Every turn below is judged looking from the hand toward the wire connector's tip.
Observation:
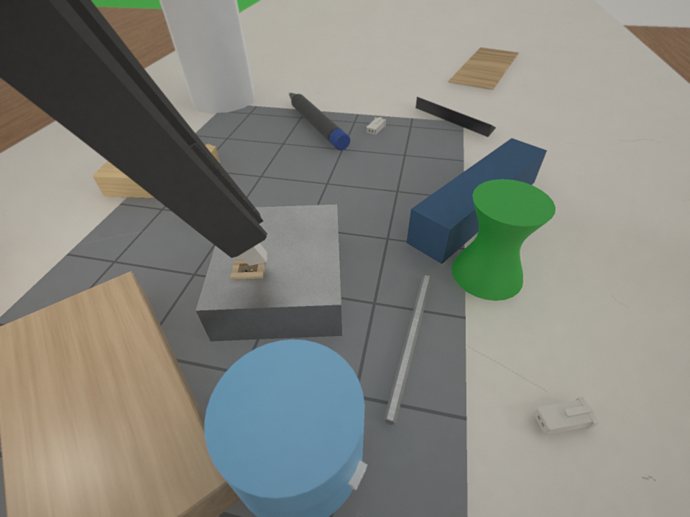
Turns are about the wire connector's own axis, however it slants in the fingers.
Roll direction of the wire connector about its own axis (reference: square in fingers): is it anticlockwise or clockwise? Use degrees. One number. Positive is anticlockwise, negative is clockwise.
-18
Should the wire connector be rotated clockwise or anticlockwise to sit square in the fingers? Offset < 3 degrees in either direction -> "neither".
Anticlockwise
